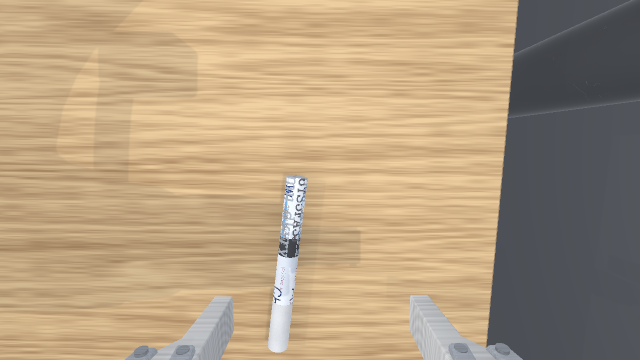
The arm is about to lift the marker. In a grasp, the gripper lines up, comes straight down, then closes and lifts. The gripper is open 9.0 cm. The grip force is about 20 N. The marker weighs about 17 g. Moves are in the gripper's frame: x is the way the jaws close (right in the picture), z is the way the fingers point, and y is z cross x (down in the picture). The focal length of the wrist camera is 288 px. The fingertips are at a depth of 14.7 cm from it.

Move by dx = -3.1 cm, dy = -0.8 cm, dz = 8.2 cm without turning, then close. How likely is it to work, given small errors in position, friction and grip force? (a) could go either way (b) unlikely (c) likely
c

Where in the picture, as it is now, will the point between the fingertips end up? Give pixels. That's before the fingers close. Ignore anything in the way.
[281, 242]

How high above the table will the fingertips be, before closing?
0.6 cm

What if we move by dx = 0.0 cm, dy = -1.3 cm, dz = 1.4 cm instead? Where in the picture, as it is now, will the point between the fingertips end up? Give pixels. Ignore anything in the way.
[321, 276]

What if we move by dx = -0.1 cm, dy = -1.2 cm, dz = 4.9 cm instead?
[319, 254]

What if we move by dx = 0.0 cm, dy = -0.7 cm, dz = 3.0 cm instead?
[321, 274]
